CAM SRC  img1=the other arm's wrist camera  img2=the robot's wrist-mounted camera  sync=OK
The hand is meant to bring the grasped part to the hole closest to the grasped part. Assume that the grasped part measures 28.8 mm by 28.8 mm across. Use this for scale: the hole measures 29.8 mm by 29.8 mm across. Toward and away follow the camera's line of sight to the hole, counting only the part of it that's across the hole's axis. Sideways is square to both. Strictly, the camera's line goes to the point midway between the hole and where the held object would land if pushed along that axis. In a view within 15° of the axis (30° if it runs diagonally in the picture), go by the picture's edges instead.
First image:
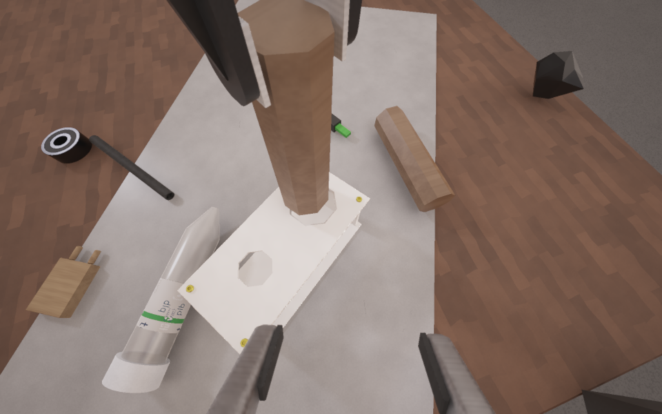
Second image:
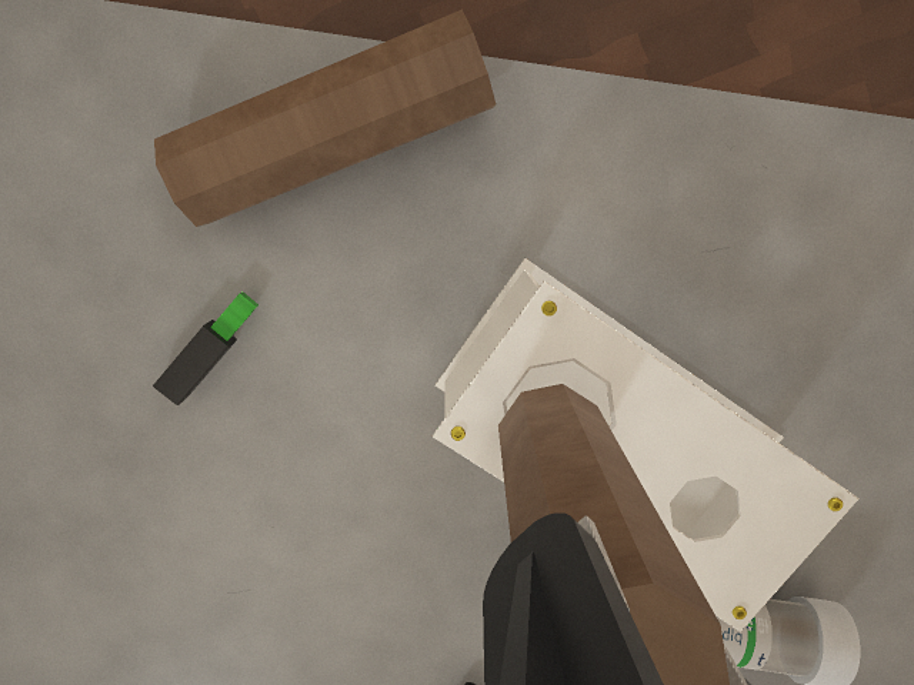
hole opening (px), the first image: (312, 203)
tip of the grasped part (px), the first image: (305, 195)
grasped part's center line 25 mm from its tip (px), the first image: (302, 173)
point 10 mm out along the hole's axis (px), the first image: (311, 196)
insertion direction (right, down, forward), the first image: [0.00, 0.42, 0.91]
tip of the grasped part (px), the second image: (551, 434)
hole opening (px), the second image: (559, 413)
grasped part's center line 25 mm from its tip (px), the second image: (562, 469)
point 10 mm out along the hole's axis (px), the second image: (565, 425)
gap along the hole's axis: 5 mm
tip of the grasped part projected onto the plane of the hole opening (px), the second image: (548, 428)
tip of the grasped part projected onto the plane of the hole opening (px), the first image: (306, 198)

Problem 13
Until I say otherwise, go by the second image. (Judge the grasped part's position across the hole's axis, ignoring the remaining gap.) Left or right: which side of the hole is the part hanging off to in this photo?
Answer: left

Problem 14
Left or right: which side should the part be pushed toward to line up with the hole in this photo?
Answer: right

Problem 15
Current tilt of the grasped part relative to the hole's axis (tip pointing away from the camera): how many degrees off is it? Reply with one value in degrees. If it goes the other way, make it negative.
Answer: 2

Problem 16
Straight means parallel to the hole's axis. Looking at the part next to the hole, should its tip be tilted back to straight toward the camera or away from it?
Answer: Its tip should be tilted back toward the camera.

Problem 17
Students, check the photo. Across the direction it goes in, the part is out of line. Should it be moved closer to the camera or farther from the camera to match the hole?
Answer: Closer
